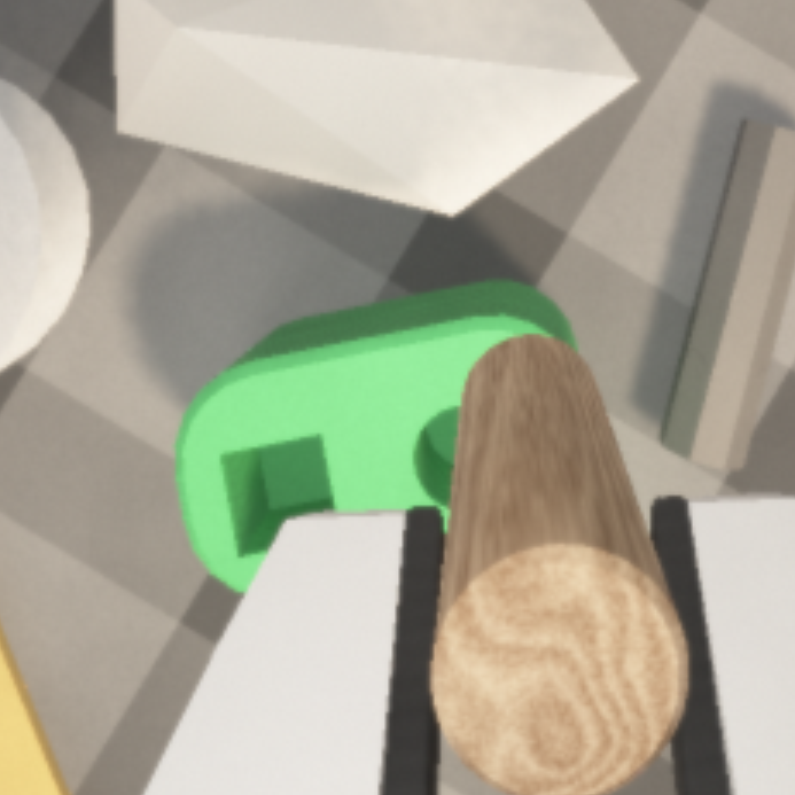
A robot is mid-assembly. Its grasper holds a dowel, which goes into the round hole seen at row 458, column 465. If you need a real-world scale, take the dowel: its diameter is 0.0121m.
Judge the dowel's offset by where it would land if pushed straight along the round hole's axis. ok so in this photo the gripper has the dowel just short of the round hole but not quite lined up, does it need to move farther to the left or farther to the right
farther to the left
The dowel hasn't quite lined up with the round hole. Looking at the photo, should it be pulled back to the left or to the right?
It should be pulled back to the left.
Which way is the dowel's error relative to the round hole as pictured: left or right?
Right
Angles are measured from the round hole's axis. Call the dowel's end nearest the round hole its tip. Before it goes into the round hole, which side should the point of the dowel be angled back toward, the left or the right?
It should be angled back toward the right.
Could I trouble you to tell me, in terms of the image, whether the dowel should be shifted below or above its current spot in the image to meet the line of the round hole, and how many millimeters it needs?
Below, 15.2 mm
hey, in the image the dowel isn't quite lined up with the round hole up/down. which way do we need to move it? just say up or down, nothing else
down
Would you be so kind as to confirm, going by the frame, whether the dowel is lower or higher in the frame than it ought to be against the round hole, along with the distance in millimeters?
Higher, 15.2 mm
